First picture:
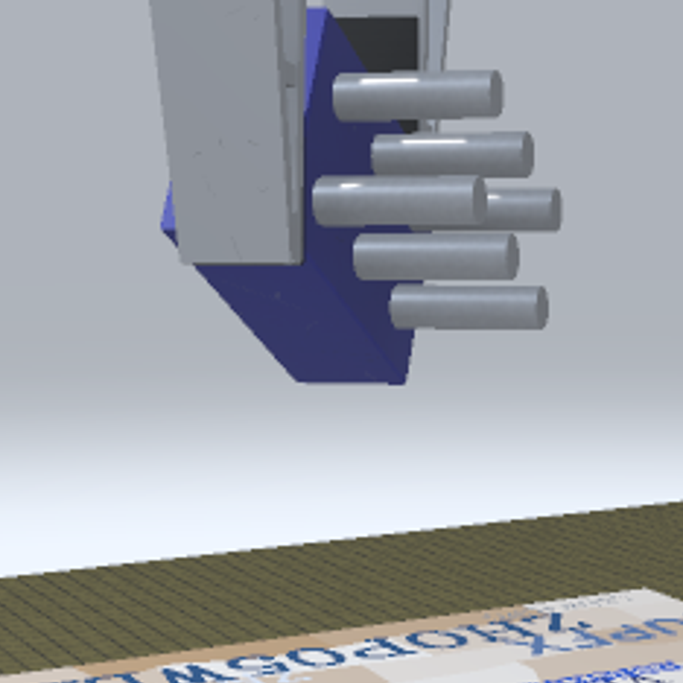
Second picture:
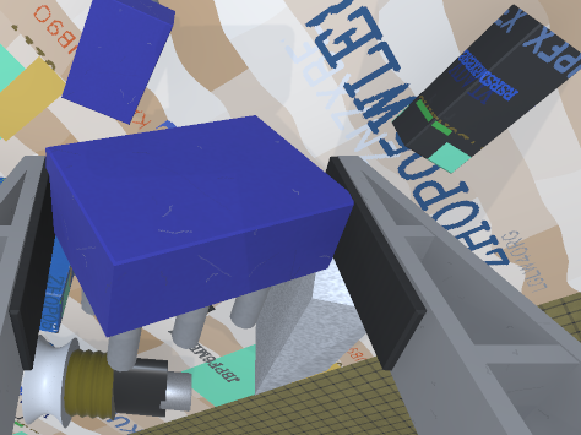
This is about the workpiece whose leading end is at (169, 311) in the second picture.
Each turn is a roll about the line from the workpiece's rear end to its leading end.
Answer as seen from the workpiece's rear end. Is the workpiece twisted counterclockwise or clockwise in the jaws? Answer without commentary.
Counterclockwise

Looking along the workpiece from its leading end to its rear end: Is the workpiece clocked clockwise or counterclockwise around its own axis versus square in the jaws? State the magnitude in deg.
Clockwise, 24.5°

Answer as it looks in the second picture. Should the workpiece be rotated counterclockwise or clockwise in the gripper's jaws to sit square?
Clockwise

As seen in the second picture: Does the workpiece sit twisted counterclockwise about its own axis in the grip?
Yes
